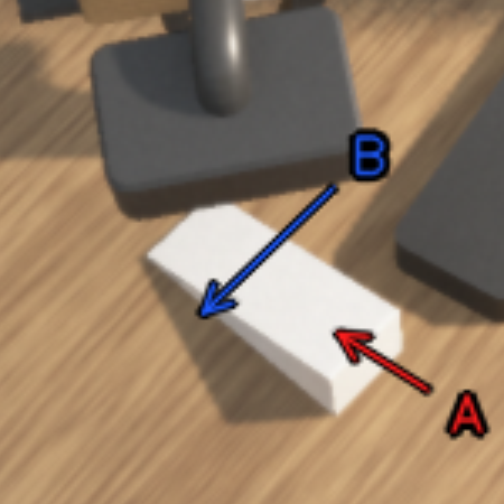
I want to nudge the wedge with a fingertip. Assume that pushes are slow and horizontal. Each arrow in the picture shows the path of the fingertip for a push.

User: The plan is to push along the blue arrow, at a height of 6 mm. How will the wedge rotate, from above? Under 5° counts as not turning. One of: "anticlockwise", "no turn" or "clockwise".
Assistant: anticlockwise
